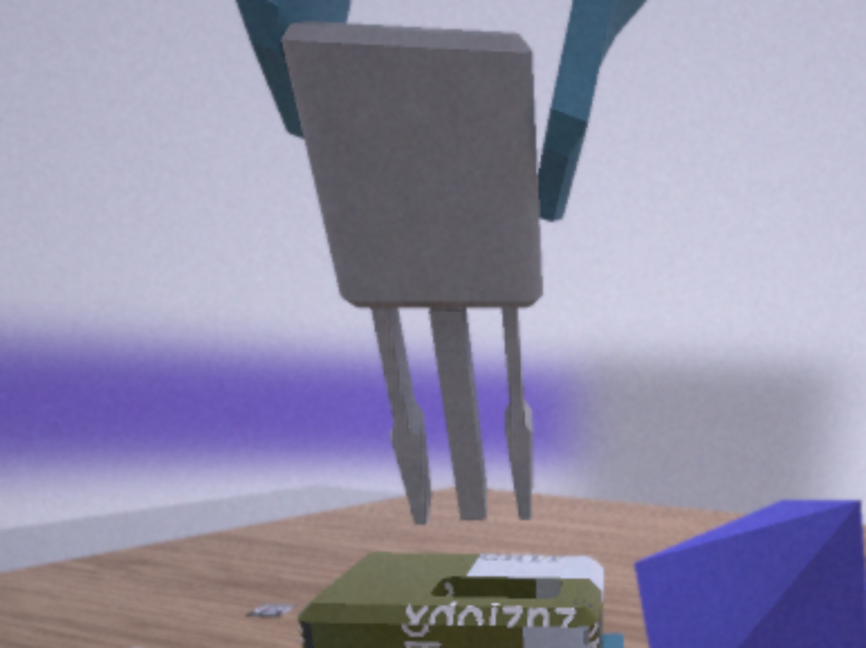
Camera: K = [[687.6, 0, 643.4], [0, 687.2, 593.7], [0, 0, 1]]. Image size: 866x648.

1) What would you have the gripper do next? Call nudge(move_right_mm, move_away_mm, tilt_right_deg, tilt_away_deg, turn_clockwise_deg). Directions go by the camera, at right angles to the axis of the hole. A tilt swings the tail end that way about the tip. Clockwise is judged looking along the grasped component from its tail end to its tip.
nudge(2.7, 3.5, 3, 20, 8)

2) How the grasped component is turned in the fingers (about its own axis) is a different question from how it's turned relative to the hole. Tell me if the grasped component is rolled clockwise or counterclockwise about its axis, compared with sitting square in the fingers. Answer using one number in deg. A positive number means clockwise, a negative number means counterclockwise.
-5.2

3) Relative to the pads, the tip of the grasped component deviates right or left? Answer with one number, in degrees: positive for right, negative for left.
15.3

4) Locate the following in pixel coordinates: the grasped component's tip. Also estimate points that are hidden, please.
x=474, y=506

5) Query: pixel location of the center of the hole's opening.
x=498, y=587

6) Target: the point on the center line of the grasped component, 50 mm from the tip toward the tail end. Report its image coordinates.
x=411, y=31

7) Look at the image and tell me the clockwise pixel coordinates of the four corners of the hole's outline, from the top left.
x=443, y=576, x=563, y=578, x=558, y=599, x=427, y=596

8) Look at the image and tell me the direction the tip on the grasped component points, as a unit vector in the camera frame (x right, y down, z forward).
[-0.05, 0.76, 0.65]

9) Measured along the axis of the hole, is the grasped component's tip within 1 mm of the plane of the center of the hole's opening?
No

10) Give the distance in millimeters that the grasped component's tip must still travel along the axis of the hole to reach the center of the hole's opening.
13.0 mm

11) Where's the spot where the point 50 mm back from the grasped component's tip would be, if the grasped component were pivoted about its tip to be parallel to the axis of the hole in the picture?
x=450, y=63
